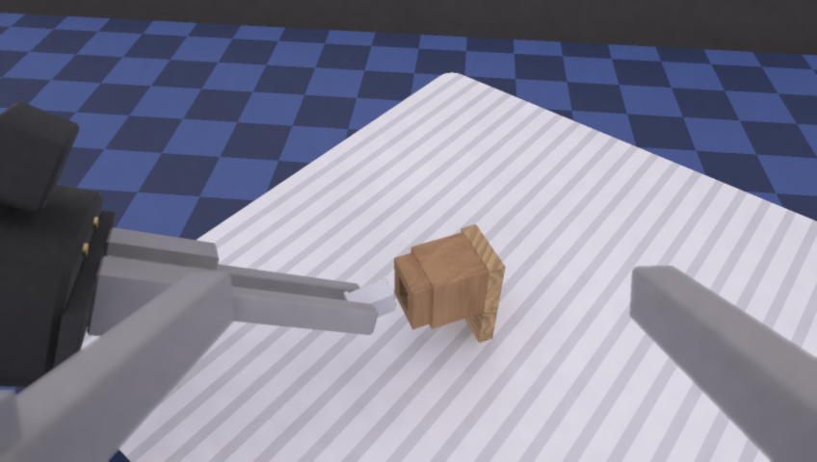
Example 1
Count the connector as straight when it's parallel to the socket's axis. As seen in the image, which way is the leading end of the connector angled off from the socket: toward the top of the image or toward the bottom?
top

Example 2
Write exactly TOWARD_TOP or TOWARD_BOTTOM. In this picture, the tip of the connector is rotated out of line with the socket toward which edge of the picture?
TOWARD_TOP

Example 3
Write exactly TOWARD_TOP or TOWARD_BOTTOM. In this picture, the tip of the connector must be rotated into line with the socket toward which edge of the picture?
TOWARD_BOTTOM

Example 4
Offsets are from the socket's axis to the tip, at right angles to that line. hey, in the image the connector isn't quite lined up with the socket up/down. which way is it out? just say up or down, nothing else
up

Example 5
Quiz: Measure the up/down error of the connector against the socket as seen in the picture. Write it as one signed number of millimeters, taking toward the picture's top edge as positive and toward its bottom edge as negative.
+1.8 mm

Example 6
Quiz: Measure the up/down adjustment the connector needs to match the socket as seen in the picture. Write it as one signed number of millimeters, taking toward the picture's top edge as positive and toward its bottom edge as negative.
-1.8 mm
